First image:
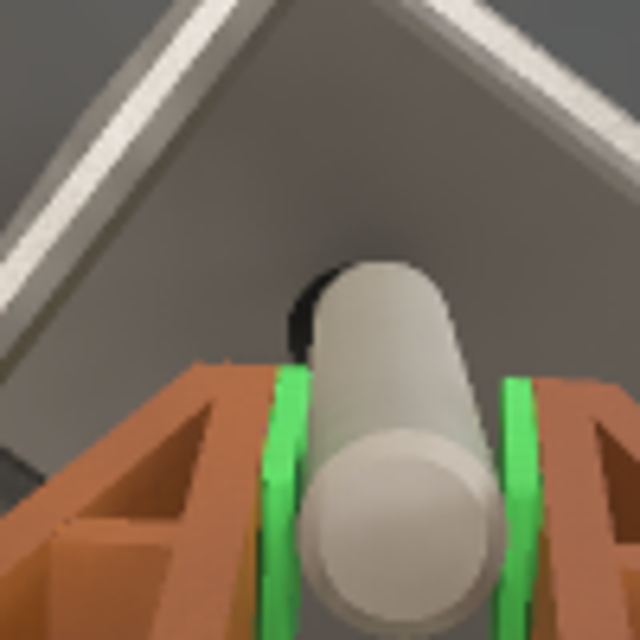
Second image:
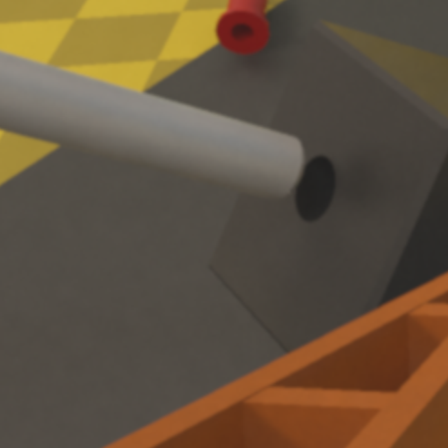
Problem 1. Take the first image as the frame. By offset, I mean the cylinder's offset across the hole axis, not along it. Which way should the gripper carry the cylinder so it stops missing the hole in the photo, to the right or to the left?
It should carry it to the left.
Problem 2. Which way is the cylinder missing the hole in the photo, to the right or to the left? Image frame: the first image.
It's missing it to the right.
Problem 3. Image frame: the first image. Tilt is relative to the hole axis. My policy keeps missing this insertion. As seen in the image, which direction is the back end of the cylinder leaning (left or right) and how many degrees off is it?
Left, 2.5 degrees
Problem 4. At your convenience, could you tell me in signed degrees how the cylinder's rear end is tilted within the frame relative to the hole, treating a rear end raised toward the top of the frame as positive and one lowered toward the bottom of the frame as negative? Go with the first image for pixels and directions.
+5.2°
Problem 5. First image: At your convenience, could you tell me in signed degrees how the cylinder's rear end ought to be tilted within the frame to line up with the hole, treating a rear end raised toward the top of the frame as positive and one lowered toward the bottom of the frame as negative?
-5.2°
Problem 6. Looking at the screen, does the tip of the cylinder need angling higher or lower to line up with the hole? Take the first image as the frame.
Higher
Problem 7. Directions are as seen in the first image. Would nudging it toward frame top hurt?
Yes
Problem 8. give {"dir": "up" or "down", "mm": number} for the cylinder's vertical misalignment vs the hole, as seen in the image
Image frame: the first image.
{"dir": "up", "mm": 1.6}
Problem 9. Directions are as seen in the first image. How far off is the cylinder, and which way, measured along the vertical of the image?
1.6 mm toward the top
